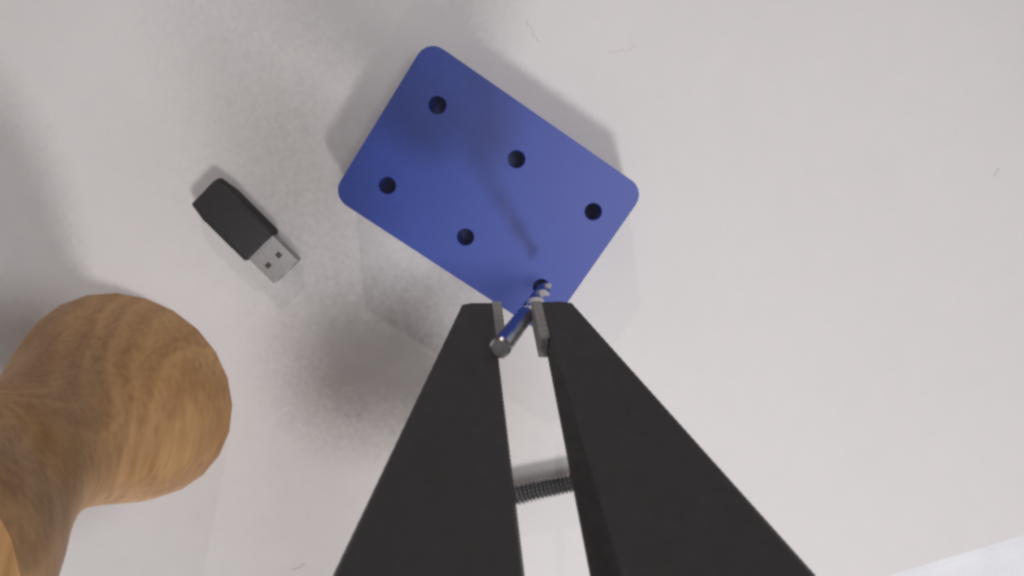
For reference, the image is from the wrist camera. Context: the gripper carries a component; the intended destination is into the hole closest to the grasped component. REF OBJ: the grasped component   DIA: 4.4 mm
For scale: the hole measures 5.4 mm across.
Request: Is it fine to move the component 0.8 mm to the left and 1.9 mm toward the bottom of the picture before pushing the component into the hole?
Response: Not yet. Swing the component's rear end 11° to the right, pivoting on its leading end. Then make that move, and guide it straight in.
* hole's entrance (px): [541, 287]
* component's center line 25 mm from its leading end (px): [532, 305]
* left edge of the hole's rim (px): [532, 287]
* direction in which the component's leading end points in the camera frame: [0.19, -0.18, 0.96]
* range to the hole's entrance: 20.2 cm
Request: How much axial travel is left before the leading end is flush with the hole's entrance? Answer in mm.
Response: Can't tell exactly from nearly end-on: probably 0 to 21 mm. A look from the side would settle it.
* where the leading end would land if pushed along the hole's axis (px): [543, 281]
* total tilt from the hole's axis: 11°
